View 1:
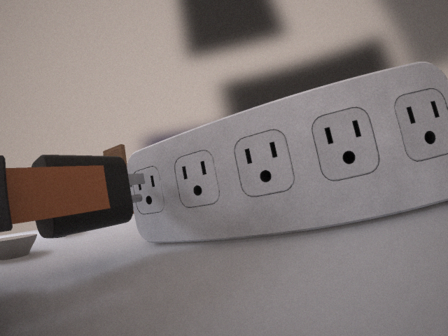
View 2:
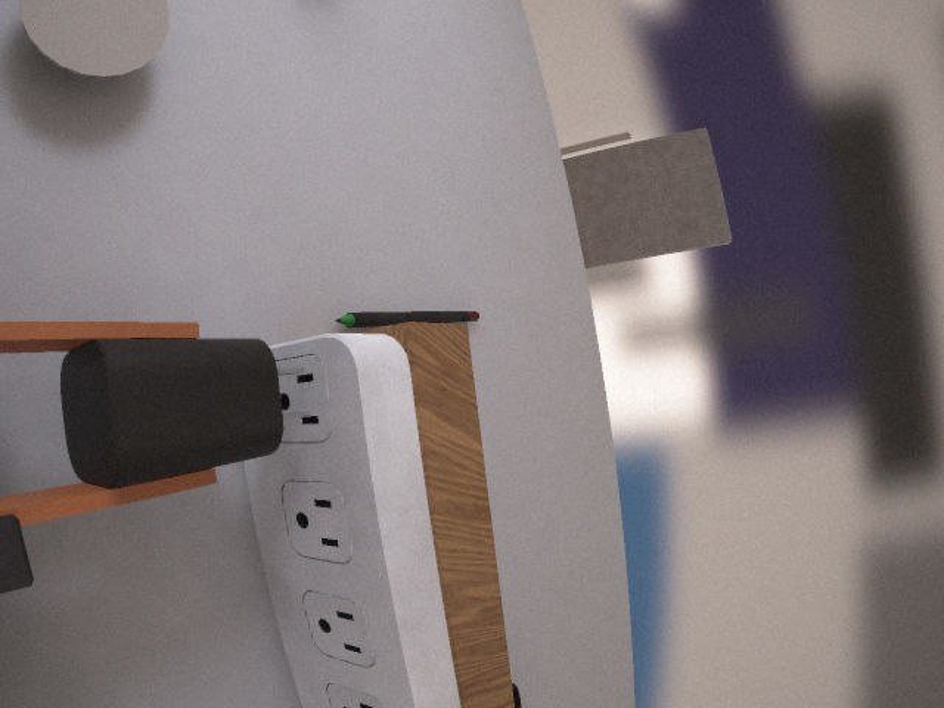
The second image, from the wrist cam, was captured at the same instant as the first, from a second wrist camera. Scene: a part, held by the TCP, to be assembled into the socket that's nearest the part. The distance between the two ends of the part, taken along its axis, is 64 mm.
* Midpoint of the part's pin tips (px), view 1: (138, 188)
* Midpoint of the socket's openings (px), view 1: (147, 190)
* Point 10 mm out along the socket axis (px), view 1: (135, 192)
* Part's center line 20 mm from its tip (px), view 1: (113, 191)
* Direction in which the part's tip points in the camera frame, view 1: [0.47, -0.01, 0.88]
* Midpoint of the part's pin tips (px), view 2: (289, 393)
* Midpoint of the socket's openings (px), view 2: (296, 400)
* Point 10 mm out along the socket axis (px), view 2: (271, 403)
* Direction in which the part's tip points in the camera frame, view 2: [0.46, -0.03, 0.89]
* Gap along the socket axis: 5 mm
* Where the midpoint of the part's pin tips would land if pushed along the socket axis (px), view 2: (300, 392)
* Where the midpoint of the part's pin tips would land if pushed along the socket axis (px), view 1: (144, 187)
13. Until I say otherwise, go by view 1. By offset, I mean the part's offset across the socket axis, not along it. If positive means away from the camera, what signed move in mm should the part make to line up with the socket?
-3 mm
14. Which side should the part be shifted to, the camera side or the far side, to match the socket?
The camera side, 3 mm.
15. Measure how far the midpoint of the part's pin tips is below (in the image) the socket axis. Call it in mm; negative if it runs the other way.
-2
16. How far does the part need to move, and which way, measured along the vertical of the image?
2 mm toward the bottom
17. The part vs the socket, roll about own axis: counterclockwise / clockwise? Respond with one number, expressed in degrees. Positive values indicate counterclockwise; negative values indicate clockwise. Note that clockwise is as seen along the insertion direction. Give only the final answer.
0
